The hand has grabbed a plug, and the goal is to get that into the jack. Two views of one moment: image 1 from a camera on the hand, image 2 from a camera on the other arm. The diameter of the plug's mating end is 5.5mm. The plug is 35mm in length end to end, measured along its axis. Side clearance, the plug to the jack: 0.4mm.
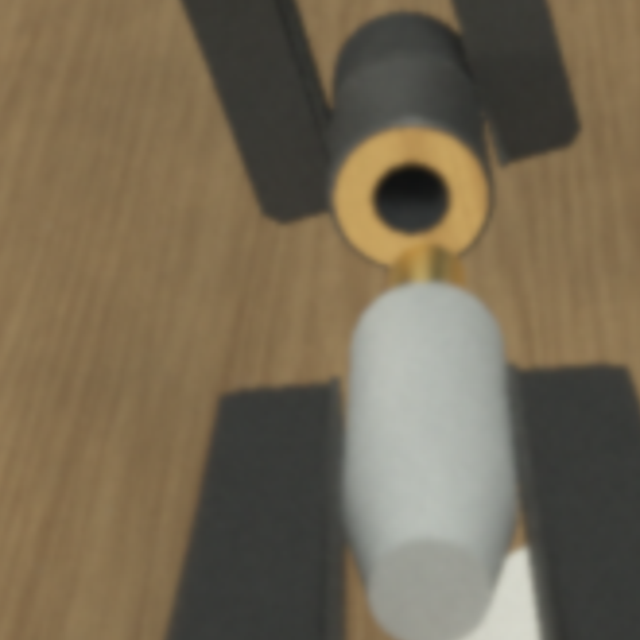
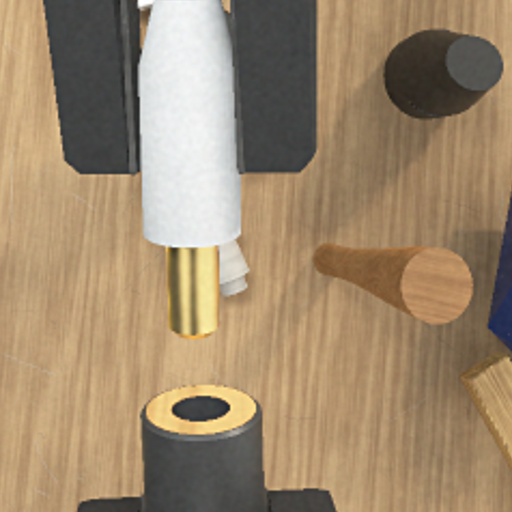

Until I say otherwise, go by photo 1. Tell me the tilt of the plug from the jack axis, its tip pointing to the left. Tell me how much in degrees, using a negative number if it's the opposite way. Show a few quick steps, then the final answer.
Tip at (427, 273)
30 mm back along its center line: (429, 531)
If it were straight, that would be at (445, 543)
The difference has a component of 14.6 px to the left
At about 17.71 px/mm, that's 14.6 / 17.71 = 0.8 mm
Its back end leans asin(0.8 / 30) = 2° that way, so its tip points to the right
So: -2
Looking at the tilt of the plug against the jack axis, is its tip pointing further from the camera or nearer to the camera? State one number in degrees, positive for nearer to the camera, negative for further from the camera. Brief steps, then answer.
If it were straight, the plug would be seen about 29° from end-on
It's seen about 28° from end-on
Its back end leans 29 - 28 = 1° nearer to the camera, so its tip points further from the camera
So: -1
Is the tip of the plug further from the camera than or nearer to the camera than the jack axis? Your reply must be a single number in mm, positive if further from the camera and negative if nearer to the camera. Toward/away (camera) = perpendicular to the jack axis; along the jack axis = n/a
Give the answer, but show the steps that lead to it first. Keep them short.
Photo 1: tip at (427, 273), jack at (411, 198)
Photo 2: tip at (194, 332), jack at (200, 408)
Let g be the gap along the axis, d the offset away from photo 1's camera, and s the offset to the right in photo 1
s ≈ 0.9 mm
In photo 1 it looks 5.3 mm out along the axis: 0.46 g + 0.89 d - 0.01 s = 5.3
In photo 2 it looks 7.8 mm out along the axis: 0.91 g + 0.41 d + 0.09 s = 7.8
Solving: g = 7.6 mm, d = 2.1 mm
So: +2.1
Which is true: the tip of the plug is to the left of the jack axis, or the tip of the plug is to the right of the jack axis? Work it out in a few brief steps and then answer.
Tip at (427, 273), jack at (411, 198)
Gap along the axis ≈ 7.6 mm
Pushed straight in, it lands at (424, 222)
Its miss has a component of 11.2 px to the right
Scale that way ≈ 13.11 px/mm
Offset = 11.2 / 13.11 = 0.9 mm
So: Right
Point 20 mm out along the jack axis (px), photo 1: (419, 342)
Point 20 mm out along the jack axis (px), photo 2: (193, 223)
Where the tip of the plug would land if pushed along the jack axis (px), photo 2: (196, 399)
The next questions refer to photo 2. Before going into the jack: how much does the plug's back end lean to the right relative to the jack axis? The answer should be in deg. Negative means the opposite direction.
+1
